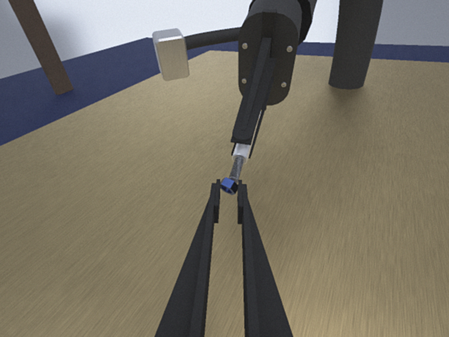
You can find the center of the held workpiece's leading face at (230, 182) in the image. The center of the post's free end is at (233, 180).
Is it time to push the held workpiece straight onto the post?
No. Tilt the held workpiece's rear end 12 deg to the right and 17 deg toward the viewer, pivoting on its leading end. Move the held workpiece 1 mm to the right and 1 mm away from the viewer. Then slide it straight on.
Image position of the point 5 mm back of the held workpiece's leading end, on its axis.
(226, 189)
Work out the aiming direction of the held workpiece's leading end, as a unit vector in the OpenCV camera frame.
[0.48, -0.79, 0.38]
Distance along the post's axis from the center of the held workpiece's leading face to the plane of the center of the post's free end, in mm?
3 mm
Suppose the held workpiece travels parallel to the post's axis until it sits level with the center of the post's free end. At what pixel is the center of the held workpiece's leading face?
(232, 178)
